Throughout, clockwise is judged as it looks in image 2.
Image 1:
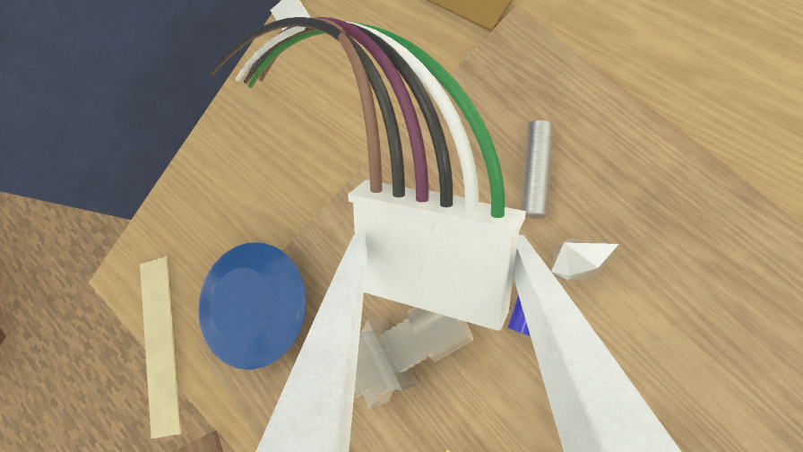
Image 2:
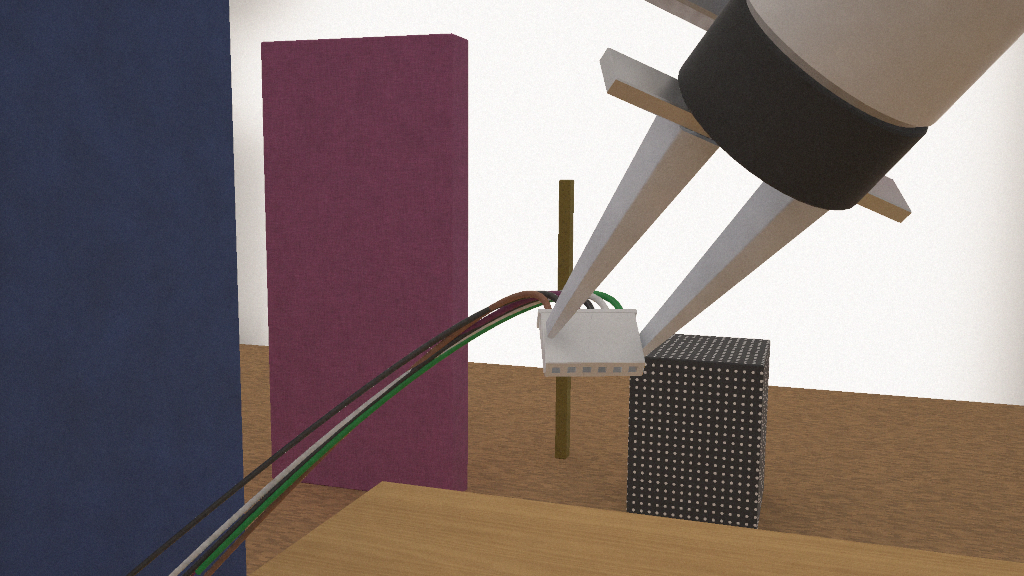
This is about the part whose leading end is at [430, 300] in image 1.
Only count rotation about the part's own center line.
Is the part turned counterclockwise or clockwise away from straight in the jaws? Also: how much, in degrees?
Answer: Counterclockwise, 25°
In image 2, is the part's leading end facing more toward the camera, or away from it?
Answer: Toward
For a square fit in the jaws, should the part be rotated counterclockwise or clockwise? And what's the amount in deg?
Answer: Clockwise, 25°
